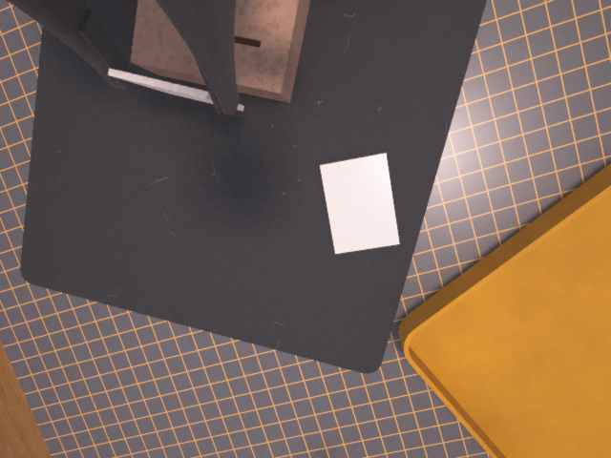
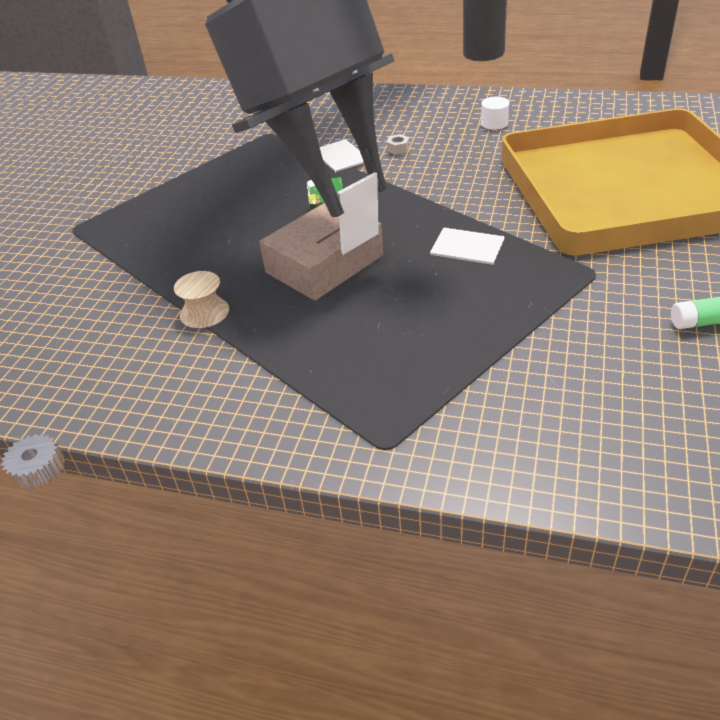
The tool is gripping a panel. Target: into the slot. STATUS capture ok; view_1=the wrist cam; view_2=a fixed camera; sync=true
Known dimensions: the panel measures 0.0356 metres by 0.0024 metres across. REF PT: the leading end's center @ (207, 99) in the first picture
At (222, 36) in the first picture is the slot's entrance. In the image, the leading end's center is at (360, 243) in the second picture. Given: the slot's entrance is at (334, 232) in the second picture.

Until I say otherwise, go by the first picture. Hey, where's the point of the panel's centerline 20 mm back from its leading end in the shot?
(190, 94)
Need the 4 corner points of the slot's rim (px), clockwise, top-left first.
(186, 25), (261, 41), (260, 47), (185, 32)
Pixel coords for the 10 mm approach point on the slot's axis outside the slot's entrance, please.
(215, 29)
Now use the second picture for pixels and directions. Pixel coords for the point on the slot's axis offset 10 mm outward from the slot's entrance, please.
(332, 221)
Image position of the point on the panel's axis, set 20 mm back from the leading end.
(359, 220)
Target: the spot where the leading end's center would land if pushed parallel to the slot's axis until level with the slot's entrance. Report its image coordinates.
(360, 246)
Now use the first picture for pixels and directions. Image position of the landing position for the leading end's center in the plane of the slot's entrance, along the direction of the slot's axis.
(209, 100)
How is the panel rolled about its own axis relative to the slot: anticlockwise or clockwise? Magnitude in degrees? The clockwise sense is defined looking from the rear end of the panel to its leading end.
1 deg clockwise
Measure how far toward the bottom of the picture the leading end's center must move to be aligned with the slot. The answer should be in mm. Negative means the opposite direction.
-28
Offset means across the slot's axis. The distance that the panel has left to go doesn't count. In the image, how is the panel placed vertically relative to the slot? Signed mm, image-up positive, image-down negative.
-28 mm
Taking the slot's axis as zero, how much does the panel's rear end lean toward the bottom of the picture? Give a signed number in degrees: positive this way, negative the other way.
2
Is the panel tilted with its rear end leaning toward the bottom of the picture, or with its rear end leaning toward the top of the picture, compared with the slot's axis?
down
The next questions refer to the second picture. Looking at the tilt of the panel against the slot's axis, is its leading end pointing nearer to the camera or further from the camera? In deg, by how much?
1 deg further
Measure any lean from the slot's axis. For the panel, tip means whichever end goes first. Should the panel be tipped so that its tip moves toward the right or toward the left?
Its tip should move toward the right.
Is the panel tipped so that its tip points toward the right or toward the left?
Its tip points toward the left.
